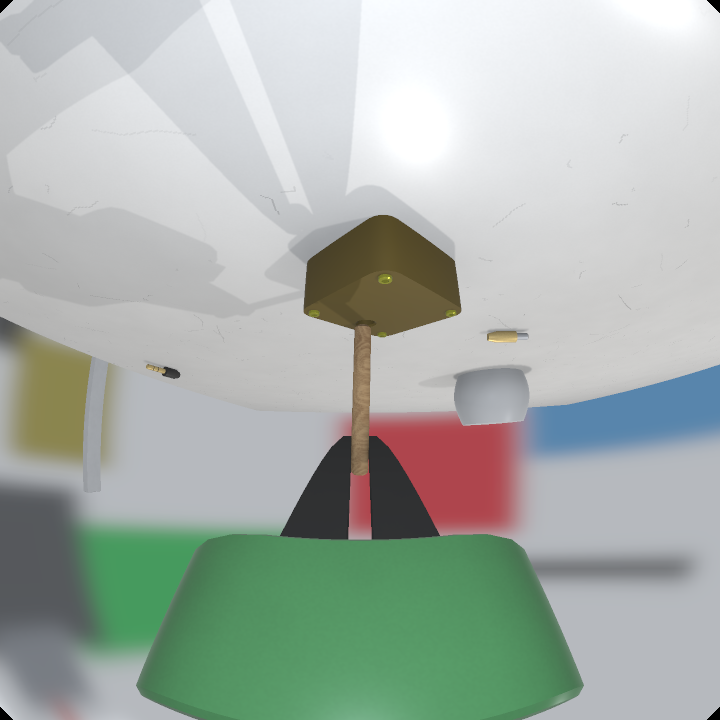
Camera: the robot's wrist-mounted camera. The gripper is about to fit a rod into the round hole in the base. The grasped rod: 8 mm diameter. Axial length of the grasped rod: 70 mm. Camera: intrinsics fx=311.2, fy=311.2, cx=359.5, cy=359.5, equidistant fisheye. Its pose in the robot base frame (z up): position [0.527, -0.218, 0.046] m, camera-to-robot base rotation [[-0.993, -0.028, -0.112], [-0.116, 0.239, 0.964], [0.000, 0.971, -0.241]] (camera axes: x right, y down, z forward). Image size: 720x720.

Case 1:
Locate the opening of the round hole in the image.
(365, 323)

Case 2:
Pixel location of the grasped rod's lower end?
(362, 325)

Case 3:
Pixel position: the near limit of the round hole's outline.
(365, 320)

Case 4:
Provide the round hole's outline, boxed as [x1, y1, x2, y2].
[357, 320, 374, 326]

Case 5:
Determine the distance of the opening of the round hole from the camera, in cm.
14.7 cm

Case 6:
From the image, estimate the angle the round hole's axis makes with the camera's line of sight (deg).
69°

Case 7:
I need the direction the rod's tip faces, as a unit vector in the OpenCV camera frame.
[0.02, -0.98, 0.20]

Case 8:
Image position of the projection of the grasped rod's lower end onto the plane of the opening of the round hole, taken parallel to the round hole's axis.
(362, 325)

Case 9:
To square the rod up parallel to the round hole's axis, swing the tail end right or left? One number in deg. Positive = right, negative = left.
1

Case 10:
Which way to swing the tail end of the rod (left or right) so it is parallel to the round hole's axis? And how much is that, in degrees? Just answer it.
Right, 1°

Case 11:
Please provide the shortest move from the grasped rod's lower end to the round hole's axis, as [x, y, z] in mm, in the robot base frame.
[-1.1, -2.5, 0.0]

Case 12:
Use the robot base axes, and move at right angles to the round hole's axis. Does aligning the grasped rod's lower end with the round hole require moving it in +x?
No

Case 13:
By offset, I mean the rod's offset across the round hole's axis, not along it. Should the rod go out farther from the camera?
No

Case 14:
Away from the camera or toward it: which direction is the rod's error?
Away from the camera.

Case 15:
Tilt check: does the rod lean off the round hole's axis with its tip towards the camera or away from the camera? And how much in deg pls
Towards, 2°

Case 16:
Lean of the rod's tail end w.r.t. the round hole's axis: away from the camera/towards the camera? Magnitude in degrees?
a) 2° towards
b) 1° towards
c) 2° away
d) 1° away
c

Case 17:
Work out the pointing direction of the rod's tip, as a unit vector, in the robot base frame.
[-0.02, -0.04, -1.00]

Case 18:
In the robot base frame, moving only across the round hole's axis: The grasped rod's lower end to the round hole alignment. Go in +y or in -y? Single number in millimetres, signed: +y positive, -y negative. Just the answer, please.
-2.5

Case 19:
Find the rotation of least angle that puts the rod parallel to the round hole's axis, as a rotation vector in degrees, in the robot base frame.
[2, -1, 0]

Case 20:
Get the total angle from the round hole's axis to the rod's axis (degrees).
3°
